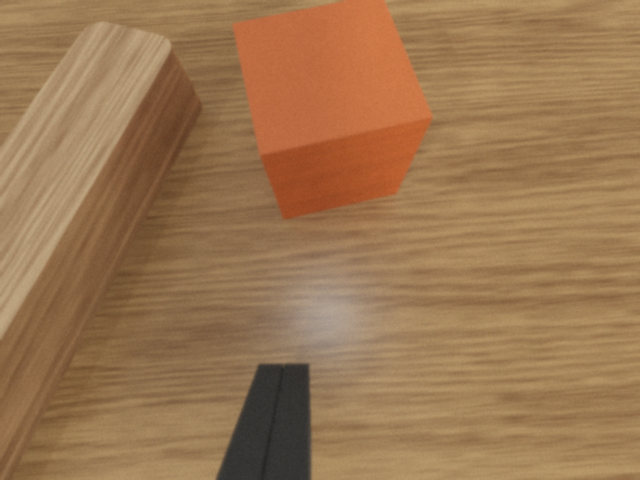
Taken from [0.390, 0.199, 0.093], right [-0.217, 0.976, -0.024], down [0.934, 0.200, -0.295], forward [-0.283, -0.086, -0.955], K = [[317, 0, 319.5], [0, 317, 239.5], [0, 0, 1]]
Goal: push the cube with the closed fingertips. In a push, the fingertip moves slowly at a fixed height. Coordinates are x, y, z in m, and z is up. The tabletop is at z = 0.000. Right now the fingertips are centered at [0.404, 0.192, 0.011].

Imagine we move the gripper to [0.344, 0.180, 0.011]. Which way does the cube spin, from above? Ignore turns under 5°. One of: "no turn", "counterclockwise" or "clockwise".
clockwise

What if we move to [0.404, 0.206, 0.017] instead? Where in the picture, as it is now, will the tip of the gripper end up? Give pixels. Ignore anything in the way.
[343, 415]

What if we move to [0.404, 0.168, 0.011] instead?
[188, 371]

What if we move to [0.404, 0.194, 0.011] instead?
[294, 397]

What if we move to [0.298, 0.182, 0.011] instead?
[335, 43]
